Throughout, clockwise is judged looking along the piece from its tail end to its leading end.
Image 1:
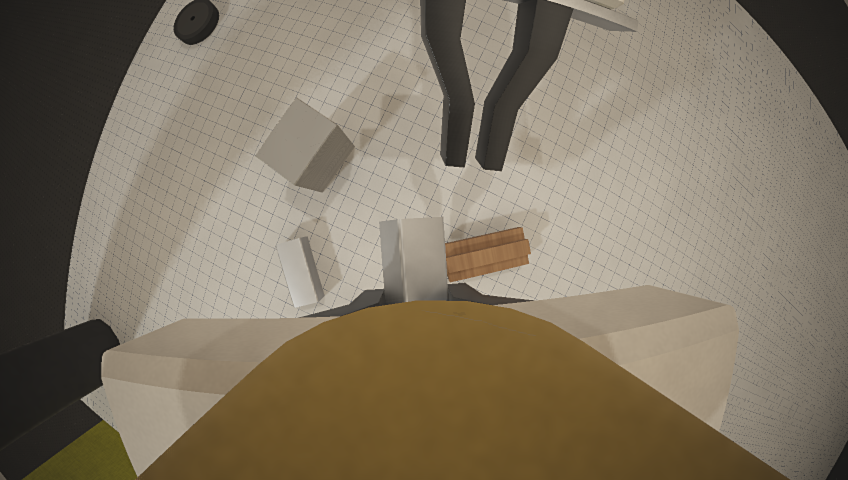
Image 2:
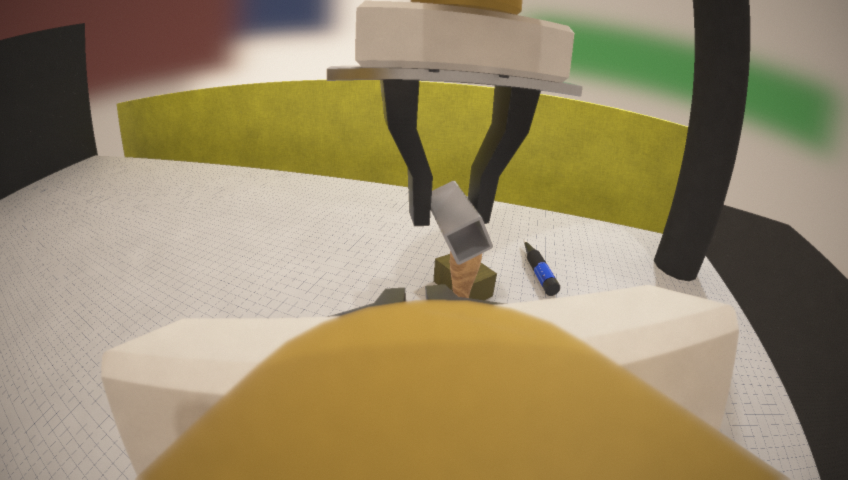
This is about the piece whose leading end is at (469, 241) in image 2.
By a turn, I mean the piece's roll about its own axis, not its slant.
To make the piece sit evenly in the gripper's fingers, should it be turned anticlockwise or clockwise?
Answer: Anticlockwise
